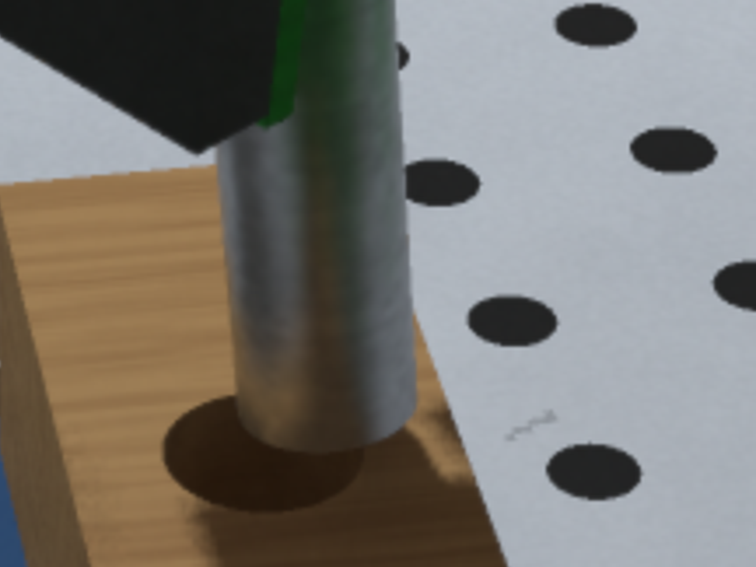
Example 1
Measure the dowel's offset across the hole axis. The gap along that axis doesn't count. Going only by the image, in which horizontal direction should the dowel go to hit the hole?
Leftward
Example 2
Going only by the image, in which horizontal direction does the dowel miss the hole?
Rightward
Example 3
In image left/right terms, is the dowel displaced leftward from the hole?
No
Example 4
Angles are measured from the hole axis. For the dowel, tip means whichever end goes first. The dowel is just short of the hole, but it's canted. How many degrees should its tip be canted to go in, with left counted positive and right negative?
+6°
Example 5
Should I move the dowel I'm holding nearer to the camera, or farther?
I should move it nearer.
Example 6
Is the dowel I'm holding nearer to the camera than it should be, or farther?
It's farther than it should be.
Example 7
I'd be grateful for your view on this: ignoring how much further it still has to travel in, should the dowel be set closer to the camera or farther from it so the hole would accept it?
closer
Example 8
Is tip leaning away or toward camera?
toward
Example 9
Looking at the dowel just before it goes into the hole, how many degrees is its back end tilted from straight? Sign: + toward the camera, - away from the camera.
-4°
